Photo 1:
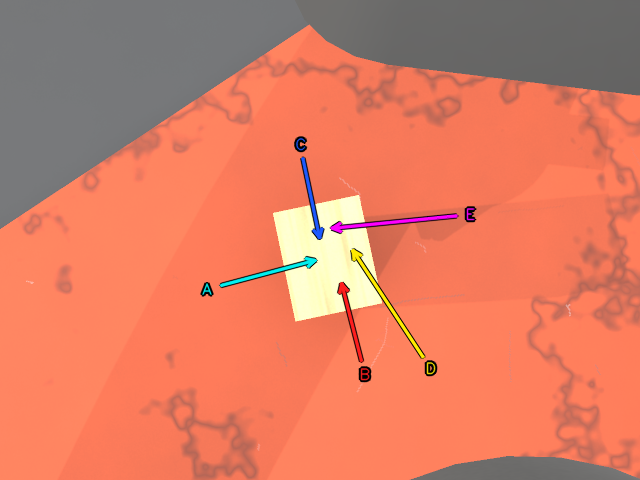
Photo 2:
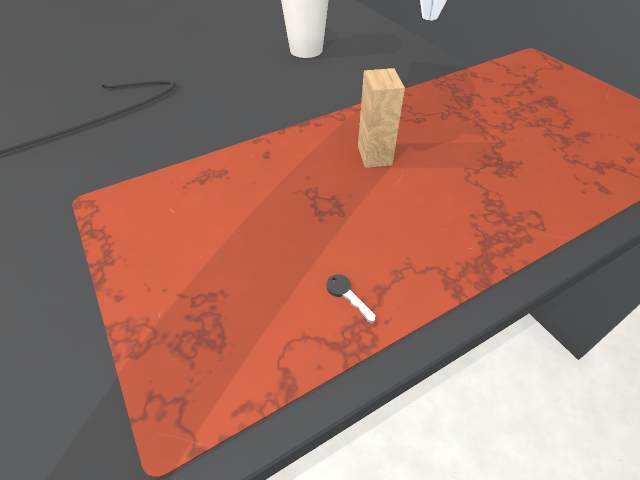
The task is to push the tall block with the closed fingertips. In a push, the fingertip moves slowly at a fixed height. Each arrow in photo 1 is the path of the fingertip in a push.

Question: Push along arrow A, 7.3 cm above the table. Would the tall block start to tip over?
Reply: Yes.
